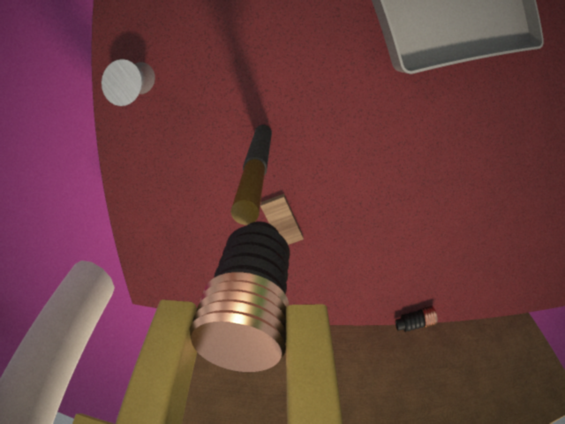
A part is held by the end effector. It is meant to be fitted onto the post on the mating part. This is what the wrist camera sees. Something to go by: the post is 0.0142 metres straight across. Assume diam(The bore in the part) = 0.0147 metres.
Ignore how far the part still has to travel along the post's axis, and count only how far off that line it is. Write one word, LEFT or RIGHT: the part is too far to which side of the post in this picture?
RIGHT
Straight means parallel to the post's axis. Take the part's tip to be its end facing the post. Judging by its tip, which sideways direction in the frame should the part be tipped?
Left
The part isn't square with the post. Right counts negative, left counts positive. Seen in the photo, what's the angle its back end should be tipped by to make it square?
-4°
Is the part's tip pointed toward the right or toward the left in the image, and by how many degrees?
Toward the right, 4°
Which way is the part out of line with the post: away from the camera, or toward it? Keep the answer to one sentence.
It is out of line away from the camera.
